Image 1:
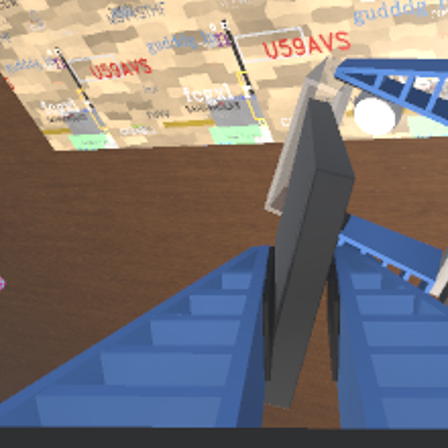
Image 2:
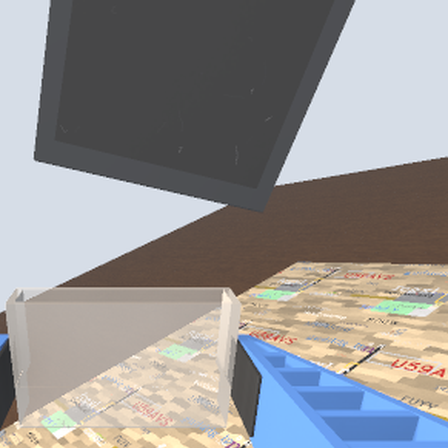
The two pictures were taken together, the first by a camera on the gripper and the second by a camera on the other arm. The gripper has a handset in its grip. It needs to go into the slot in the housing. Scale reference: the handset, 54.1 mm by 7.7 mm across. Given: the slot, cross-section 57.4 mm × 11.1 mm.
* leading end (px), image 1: (301, 174)
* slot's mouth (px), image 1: (299, 154)
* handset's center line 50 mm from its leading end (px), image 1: (301, 214)
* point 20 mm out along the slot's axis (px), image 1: (286, 173)
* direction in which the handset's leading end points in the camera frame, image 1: [0.02, -0.41, 0.91]
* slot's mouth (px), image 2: (123, 295)
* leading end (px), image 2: (152, 183)
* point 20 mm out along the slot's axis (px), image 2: (123, 219)
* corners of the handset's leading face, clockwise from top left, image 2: (36, 151), (253, 202), (262, 213), (33, 161)
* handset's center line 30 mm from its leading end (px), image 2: (194, 24)
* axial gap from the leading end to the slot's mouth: 29.0 mm
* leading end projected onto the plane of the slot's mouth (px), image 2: (148, 303)
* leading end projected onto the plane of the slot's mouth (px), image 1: (320, 147)
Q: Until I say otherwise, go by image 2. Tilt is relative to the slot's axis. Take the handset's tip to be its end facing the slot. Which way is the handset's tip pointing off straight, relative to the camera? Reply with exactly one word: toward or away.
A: away
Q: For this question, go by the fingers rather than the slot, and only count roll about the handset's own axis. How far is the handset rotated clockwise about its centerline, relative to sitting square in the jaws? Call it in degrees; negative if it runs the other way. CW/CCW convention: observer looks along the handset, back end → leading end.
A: 13.6
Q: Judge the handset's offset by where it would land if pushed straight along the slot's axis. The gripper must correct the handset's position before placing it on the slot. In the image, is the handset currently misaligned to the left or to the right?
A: To the right
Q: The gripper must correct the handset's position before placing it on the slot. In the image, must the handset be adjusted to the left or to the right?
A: To the left
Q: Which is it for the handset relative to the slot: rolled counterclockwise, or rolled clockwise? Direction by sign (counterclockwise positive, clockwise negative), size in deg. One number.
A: 5.5
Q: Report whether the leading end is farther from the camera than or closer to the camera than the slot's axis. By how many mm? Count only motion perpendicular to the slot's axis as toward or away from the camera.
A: closer, 6.9 mm
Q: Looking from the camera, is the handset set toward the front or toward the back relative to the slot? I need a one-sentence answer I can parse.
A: It is set toward the front.
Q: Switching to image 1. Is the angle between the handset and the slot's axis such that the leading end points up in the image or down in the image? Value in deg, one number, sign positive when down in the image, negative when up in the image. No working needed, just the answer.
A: 9.4
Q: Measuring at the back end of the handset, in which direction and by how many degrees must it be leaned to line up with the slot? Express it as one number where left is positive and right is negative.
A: +15.3°
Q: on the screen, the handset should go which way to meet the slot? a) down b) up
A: a
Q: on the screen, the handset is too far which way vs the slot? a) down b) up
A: b
